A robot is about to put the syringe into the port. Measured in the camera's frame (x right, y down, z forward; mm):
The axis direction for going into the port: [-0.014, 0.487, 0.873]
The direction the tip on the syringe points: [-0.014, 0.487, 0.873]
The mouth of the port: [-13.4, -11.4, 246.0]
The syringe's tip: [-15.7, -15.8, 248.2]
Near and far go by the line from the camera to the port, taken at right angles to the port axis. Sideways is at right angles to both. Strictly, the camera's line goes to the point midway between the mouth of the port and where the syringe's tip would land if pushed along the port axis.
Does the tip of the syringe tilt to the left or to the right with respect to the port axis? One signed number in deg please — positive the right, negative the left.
0
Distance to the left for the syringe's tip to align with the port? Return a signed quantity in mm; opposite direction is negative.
-1.9
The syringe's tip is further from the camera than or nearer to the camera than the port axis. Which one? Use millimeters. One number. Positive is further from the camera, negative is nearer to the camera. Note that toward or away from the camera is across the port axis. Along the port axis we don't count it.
5.1
